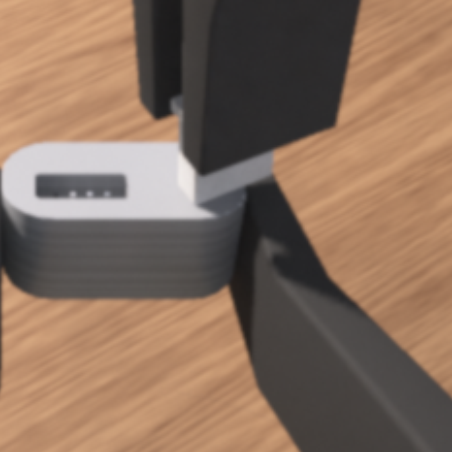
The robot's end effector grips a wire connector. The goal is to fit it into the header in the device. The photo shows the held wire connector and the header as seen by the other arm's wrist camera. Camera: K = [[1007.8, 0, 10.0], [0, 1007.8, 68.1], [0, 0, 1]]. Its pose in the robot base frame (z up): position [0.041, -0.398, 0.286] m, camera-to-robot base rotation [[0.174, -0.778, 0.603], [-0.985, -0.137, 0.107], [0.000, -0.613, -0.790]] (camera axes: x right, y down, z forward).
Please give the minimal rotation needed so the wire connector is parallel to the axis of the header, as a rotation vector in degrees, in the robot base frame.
[5, 6, -2]
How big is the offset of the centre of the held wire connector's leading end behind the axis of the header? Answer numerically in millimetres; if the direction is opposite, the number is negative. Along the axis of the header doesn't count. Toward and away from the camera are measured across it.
4
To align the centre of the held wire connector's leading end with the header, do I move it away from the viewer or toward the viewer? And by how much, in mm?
4 mm toward
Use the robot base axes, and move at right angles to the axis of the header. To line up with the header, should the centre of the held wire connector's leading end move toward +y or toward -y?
+y
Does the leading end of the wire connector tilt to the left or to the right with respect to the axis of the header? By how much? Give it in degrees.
5.0° right
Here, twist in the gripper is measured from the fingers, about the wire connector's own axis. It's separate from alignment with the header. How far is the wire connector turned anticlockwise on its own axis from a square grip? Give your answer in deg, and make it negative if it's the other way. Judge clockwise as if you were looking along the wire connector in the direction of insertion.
0.9
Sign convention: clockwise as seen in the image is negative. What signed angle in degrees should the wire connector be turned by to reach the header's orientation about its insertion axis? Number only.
-22.3
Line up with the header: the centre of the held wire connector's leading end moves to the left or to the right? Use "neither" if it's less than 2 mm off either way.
left
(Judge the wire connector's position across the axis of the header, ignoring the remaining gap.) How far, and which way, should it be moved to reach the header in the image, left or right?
20 mm left
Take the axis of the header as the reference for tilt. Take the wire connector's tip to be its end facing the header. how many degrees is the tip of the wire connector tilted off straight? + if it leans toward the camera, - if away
-6.6°
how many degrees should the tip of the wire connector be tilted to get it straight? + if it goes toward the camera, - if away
+6.6°
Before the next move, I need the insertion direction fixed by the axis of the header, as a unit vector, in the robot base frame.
[-0.32, -0.06, -0.95]
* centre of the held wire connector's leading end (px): x=225, y=179
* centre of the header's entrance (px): x=81, y=186
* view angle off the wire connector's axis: 44.7°
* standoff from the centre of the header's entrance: 1 mm
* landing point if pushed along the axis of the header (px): x=224, y=185
